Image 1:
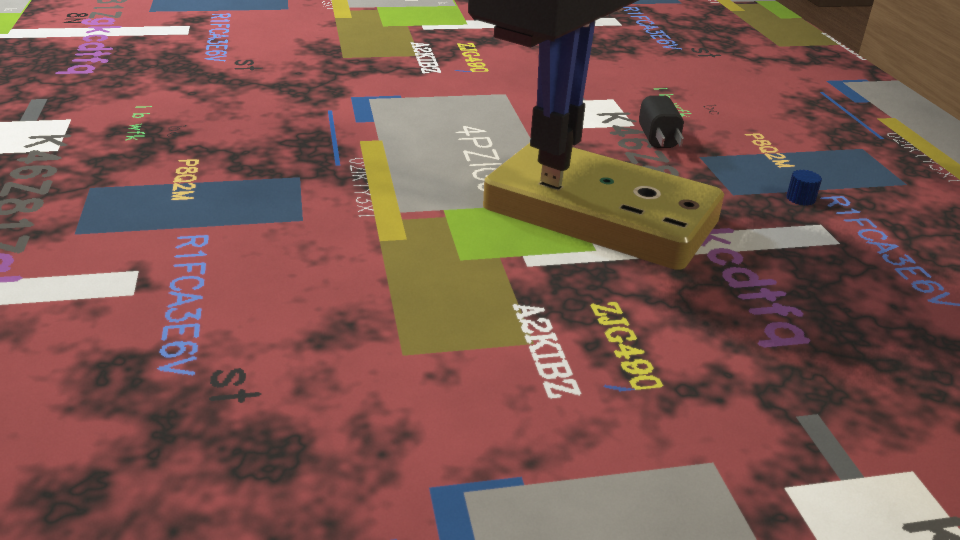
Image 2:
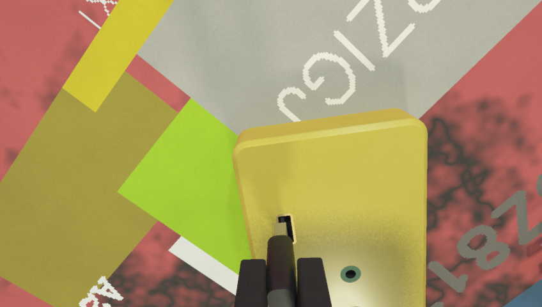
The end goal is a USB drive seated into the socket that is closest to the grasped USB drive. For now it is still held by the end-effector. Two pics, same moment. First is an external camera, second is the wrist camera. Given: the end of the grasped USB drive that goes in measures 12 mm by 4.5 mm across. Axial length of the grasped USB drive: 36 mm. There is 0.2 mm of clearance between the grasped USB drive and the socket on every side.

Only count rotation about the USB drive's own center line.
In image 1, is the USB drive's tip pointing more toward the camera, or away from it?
Away
